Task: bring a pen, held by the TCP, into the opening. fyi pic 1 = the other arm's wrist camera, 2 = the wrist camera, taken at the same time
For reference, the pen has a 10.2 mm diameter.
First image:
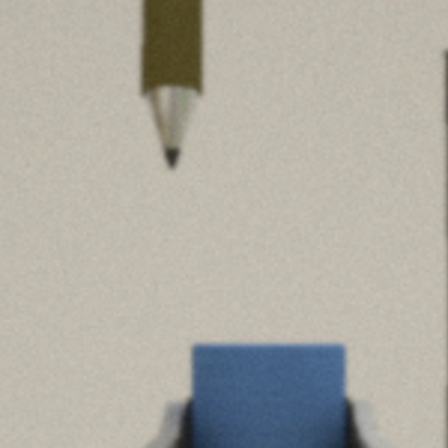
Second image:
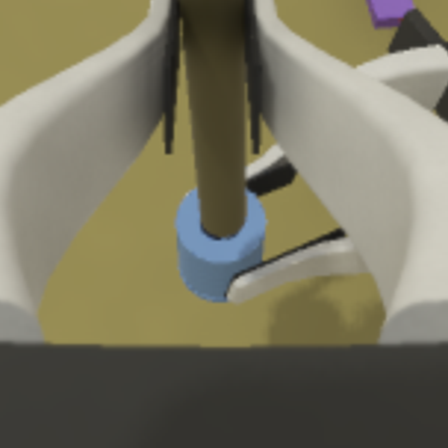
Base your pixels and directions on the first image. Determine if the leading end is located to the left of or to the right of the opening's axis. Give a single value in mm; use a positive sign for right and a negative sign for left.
-15.1

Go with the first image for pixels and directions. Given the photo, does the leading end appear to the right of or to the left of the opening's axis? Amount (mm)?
15.1 mm left

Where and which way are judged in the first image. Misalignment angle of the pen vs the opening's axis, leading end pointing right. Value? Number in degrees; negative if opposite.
1

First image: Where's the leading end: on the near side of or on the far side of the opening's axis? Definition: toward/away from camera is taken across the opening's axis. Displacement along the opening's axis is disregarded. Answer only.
Far side

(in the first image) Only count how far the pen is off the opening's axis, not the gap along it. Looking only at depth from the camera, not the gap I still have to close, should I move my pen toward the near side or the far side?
Toward the near side.

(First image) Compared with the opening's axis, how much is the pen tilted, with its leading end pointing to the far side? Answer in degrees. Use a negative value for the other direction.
-3
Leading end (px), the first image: (172, 168)
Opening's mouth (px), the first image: (268, 343)
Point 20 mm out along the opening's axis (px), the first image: (268, 212)
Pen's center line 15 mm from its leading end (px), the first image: (172, 80)
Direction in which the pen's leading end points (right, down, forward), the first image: [0.01, 1.00, 0.01]
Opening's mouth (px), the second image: (220, 220)
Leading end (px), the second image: (224, 237)
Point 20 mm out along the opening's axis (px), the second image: (221, 185)
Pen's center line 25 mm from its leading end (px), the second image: (222, 191)
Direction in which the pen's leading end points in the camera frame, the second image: [0.03, 0.58, 0.81]
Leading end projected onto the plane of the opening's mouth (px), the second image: (223, 284)
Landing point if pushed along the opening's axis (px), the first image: (171, 344)

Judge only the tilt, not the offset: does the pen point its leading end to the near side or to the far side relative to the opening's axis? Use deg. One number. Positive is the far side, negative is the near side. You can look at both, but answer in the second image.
2

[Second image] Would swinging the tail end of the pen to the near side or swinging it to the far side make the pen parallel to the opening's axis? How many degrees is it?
2° to the far side
